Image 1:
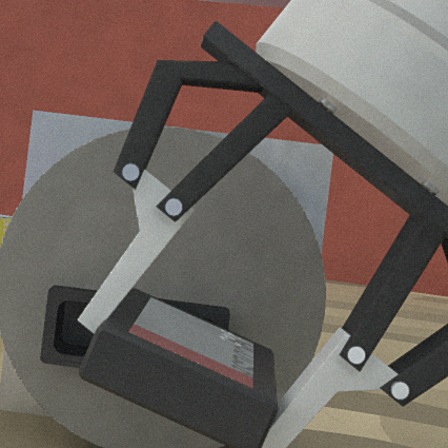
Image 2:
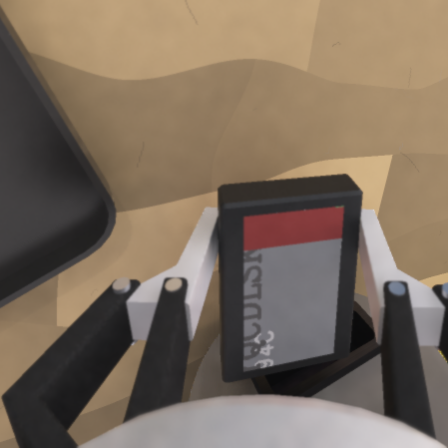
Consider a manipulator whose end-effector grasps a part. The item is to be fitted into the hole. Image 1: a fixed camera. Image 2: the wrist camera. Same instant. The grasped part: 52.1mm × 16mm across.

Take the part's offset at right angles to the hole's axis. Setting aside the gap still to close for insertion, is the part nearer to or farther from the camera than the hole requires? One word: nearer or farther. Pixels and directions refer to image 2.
nearer
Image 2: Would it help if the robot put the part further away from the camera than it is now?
Yes
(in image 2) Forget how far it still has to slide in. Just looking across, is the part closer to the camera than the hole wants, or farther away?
closer
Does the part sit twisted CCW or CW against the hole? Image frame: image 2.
It sits twisted 16.6° CW.
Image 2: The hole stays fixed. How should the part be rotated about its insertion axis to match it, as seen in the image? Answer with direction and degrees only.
counterclockwise 16.6 degrees
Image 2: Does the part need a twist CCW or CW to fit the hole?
It needs a 16.6° twist CCW.
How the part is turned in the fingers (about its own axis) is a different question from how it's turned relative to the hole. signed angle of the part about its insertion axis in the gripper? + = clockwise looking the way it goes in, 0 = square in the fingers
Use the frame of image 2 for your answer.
-15.4°
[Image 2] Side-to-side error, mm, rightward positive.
-15 mm
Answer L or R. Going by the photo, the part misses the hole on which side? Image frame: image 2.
L
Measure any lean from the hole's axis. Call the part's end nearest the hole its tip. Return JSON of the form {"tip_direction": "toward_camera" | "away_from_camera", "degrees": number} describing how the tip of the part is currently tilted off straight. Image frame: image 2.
{"tip_direction": "toward_camera", "degrees": 2.4}
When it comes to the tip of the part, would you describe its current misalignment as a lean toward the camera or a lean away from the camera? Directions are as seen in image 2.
Toward
